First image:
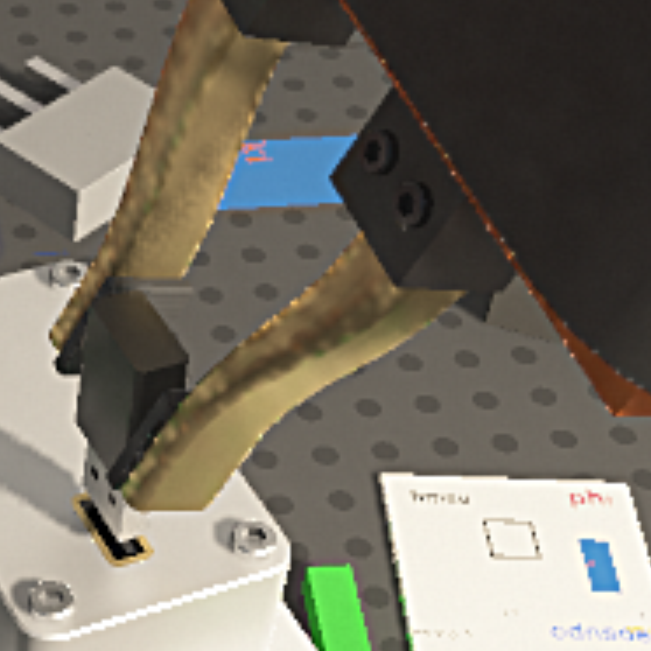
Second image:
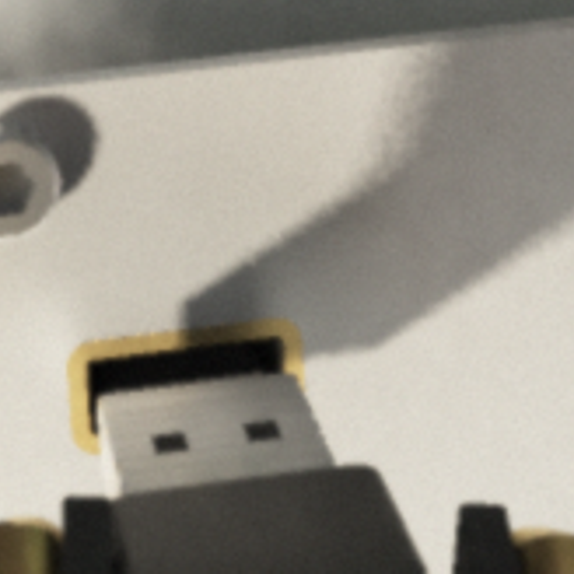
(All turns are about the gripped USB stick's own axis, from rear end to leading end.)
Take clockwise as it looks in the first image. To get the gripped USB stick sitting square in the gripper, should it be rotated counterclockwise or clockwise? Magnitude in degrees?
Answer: clockwise, 4 deg

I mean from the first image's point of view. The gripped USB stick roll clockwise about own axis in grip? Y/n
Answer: no

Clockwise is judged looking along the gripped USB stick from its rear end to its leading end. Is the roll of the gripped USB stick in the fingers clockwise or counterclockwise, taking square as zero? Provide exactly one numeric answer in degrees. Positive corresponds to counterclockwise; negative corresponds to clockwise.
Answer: 4
